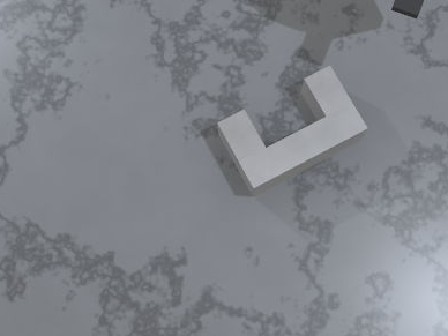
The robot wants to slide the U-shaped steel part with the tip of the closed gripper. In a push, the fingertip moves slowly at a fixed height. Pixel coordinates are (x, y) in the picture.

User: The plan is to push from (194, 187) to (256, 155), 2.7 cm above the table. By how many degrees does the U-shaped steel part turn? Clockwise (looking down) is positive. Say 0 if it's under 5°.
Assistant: 0
